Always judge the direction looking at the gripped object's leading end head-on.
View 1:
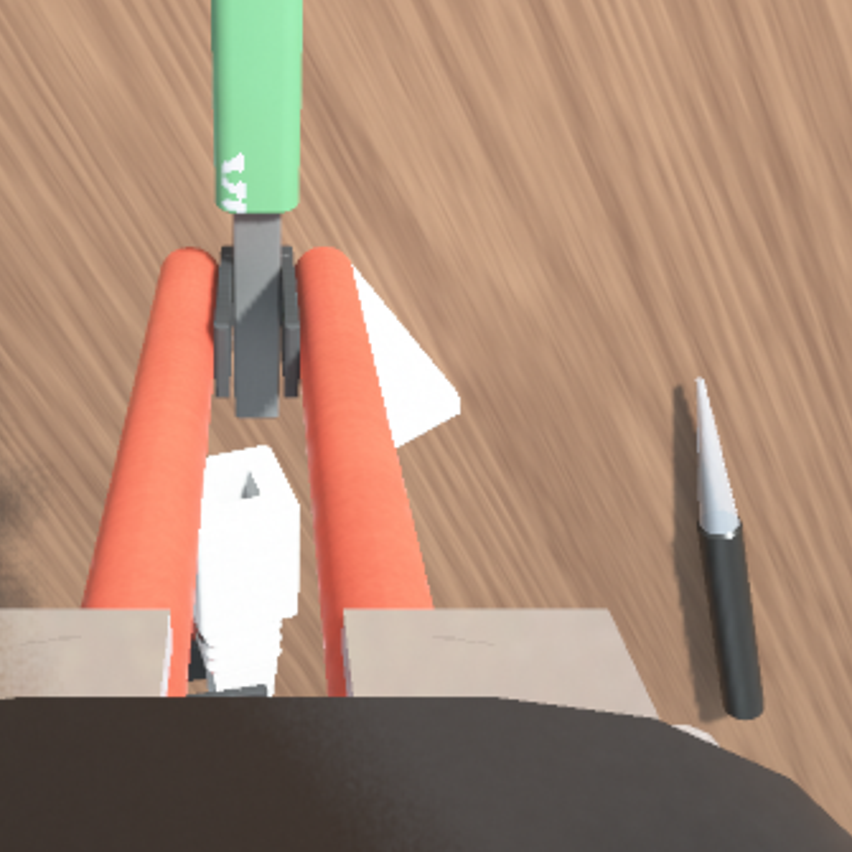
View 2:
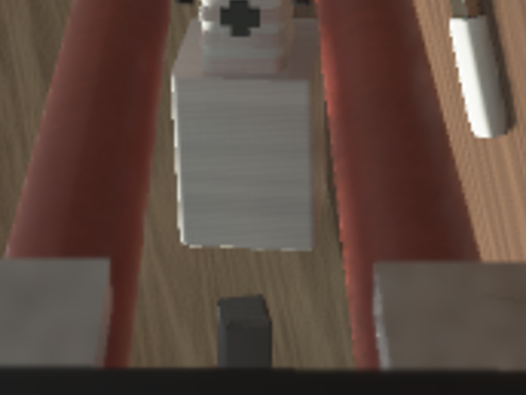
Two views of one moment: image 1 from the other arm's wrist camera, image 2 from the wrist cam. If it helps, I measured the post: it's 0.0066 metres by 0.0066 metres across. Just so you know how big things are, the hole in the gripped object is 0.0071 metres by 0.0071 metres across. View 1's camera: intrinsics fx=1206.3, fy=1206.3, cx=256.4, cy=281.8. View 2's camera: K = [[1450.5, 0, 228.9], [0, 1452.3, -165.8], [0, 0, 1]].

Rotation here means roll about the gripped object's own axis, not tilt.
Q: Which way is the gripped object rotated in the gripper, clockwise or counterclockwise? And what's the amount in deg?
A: counterclockwise, 7°
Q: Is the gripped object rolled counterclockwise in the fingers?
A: yes
